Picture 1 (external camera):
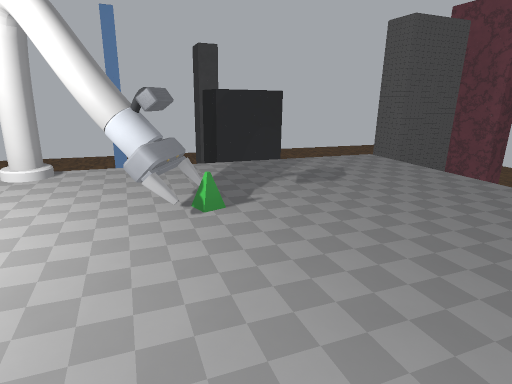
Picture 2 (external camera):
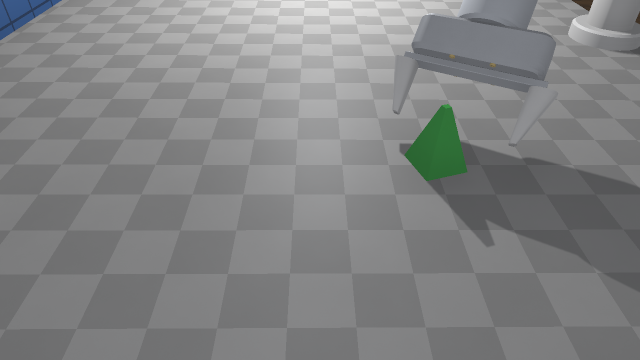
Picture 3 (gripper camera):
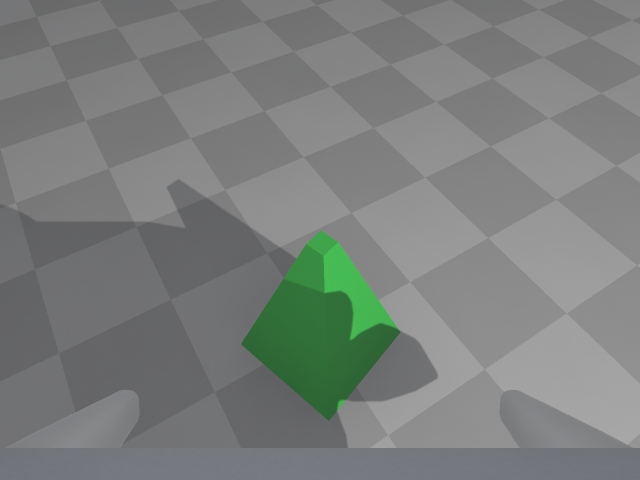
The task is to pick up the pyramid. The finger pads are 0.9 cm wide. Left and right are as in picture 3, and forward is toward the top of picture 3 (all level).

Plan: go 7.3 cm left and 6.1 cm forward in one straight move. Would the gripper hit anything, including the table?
Yes
